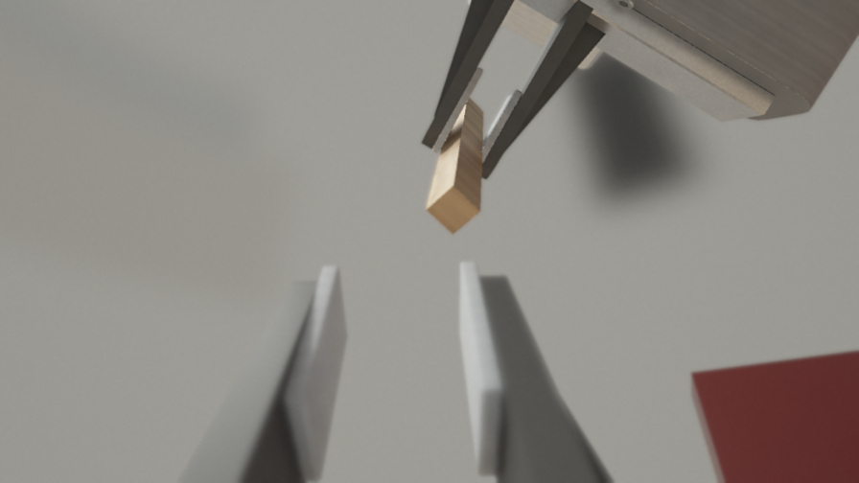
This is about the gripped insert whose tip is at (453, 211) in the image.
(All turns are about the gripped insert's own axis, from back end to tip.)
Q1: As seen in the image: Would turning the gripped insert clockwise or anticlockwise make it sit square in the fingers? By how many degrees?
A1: 17° anticlockwise
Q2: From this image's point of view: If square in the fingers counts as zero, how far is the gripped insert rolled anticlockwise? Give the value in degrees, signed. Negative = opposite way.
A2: -17
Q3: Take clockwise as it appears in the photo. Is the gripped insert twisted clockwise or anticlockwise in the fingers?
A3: clockwise
